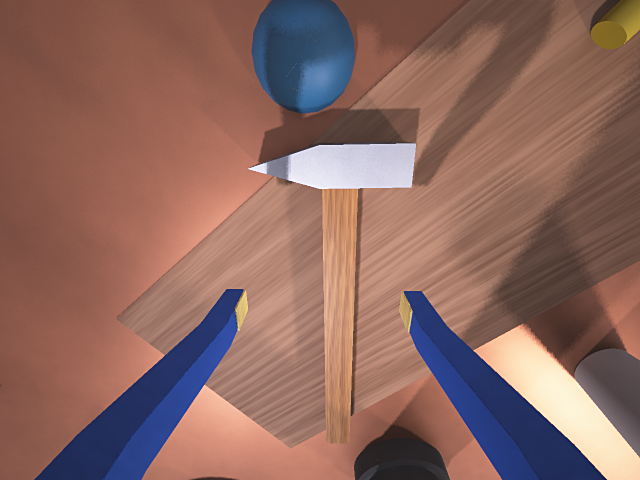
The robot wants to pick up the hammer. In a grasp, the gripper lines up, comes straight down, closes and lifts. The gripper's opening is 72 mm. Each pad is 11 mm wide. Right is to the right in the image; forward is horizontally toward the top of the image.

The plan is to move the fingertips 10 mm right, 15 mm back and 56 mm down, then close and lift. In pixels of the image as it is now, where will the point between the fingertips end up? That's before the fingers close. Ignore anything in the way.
(338, 270)

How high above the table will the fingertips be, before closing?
7 mm

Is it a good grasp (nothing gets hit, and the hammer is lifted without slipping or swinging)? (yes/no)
yes
